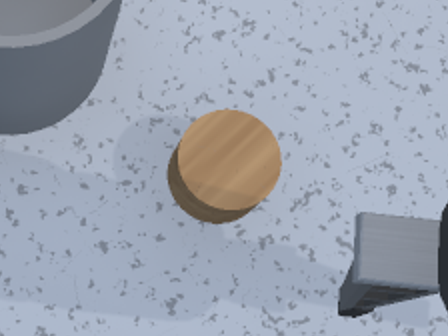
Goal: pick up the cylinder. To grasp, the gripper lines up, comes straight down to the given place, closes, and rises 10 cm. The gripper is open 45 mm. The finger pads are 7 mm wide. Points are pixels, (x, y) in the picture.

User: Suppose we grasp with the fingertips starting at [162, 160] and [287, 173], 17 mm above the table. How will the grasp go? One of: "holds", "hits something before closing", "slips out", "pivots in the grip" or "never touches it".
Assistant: holds
